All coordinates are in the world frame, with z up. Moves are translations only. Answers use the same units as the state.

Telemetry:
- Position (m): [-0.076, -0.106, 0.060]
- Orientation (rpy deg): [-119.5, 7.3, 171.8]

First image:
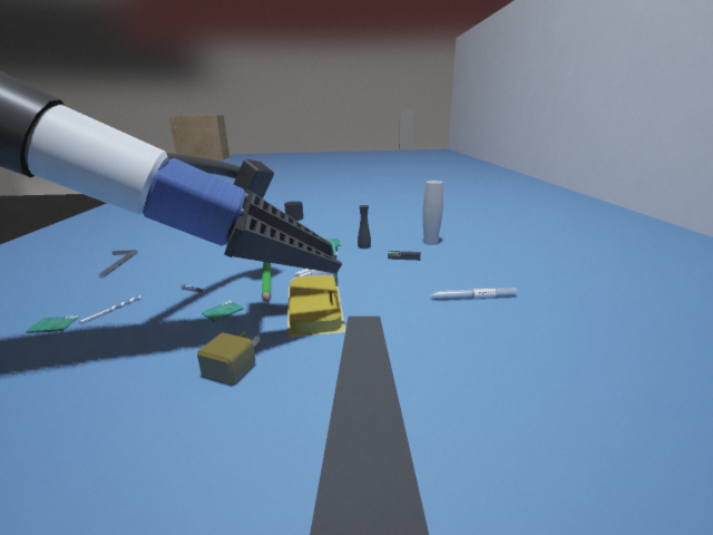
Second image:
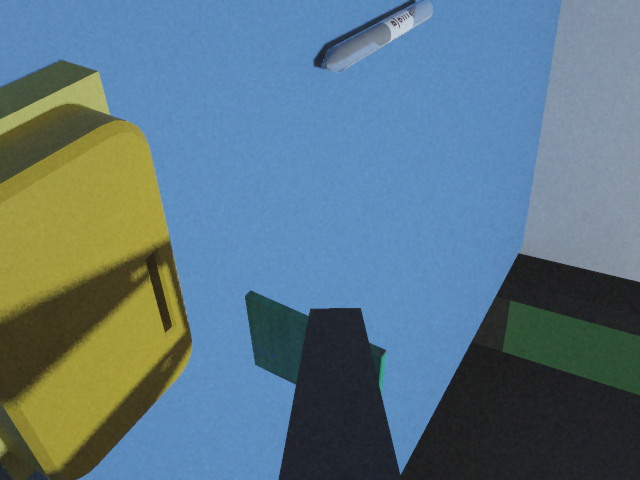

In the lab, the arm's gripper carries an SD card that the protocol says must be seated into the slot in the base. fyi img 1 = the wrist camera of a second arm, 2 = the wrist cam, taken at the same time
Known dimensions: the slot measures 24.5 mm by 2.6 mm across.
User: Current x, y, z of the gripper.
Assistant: [-0.076, -0.106, 0.060]
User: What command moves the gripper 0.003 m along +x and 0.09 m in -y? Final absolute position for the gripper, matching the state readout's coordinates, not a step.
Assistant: [-0.073, -0.196, 0.060]
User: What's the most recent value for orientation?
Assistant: [-119.5, 7.3, 171.8]
